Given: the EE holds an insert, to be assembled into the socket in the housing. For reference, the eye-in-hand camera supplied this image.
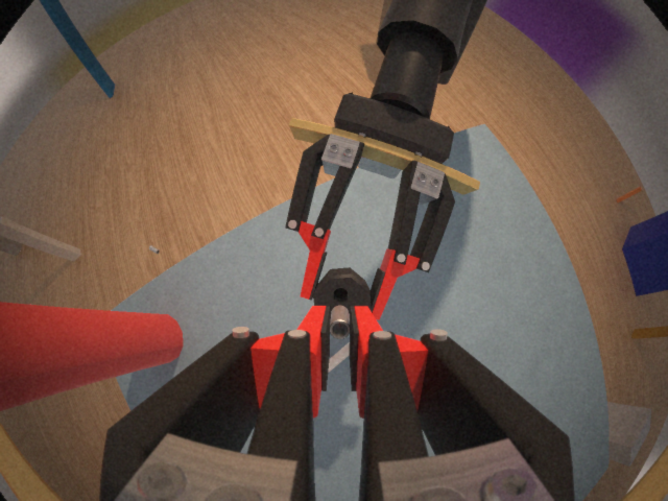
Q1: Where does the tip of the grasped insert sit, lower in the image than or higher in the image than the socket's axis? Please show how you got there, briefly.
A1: Tip at (340, 313), socket at (340, 295)
Gap along the axis ≈ 21.8 mm
Pushed straight in, it lands at (340, 301)
Its miss has a component of 6.0 px toward the bottom of the picture
Scale that way ≈ 1.79 px/mm
Offset = 6.0 / 1.79 = 3.4 mm
Final answer: lower
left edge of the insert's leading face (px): (331, 313)
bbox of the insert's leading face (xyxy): [331, 305, 348, 322]
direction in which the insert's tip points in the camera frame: [0.01, -0.13, 0.99]
